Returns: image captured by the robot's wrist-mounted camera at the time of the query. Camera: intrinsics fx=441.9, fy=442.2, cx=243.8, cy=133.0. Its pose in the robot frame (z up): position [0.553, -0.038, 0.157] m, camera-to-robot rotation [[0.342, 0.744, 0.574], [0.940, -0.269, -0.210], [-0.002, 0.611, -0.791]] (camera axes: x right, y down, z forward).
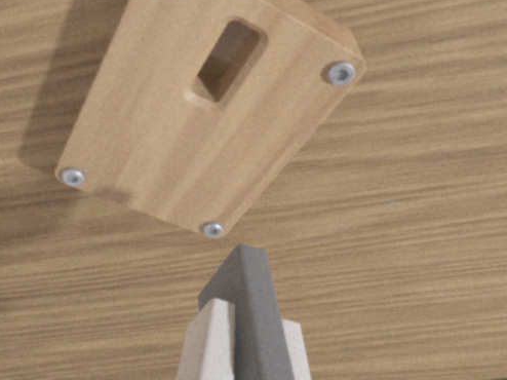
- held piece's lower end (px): (230, 273)
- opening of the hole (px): (223, 67)
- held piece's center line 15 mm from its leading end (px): (239, 336)
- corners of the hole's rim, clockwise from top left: (231, 20), (264, 38), (217, 108), (186, 94)
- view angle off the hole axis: 29°
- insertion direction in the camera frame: [0.00, -0.61, 0.79]
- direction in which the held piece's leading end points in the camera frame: [-0.15, -0.61, 0.78]
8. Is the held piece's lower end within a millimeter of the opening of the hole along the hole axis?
no
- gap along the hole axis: 32.5 mm
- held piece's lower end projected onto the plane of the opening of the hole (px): (233, 176)
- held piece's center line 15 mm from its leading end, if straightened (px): (228, 337)
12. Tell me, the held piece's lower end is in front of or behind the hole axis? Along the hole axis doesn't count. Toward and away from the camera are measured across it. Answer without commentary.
behind
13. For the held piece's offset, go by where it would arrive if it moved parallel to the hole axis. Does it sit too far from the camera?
Yes.
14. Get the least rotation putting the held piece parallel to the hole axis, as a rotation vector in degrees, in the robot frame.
[8, -3, 0]
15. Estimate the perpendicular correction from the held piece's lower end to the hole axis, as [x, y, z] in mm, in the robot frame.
[-34.1, 10.5, 0.0]
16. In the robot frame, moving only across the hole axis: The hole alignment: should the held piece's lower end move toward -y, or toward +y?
+y
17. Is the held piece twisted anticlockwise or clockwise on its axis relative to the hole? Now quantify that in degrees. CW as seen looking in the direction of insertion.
2° anticlockwise
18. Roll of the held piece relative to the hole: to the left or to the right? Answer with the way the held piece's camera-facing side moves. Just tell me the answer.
left
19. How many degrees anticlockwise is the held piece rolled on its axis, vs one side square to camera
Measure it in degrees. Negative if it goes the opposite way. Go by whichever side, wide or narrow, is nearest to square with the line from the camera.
-32
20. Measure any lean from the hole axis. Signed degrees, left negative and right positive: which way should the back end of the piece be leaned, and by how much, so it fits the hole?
-9°
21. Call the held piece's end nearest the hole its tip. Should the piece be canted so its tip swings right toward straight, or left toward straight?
Right
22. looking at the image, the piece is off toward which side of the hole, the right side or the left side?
the right side
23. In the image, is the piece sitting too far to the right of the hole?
Yes
